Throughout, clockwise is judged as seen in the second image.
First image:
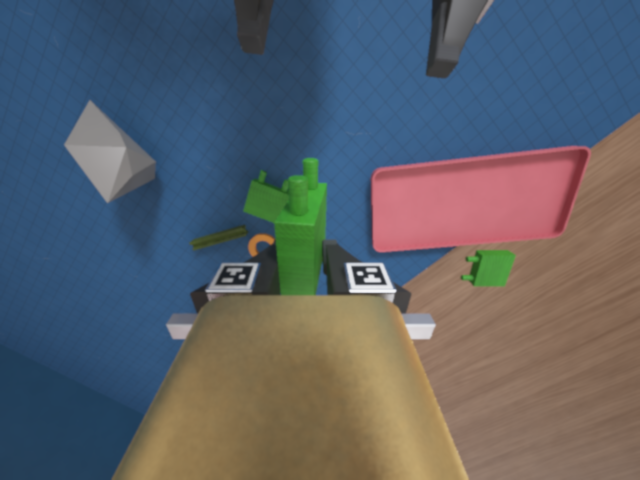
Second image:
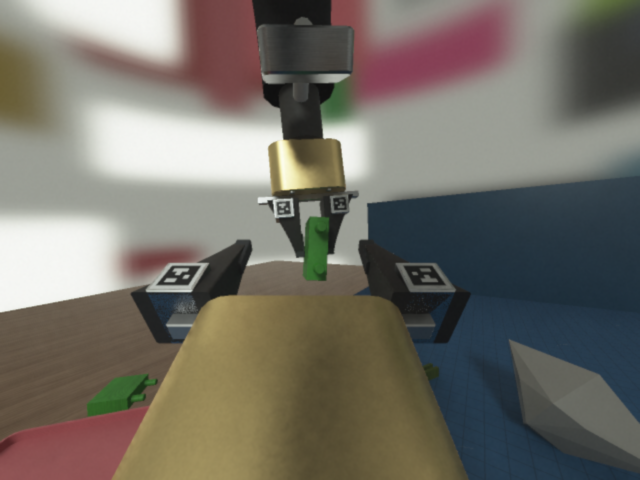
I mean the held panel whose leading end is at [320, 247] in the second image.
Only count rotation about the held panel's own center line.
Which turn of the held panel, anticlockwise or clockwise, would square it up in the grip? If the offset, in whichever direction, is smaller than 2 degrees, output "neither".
anticlockwise
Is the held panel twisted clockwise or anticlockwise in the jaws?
clockwise
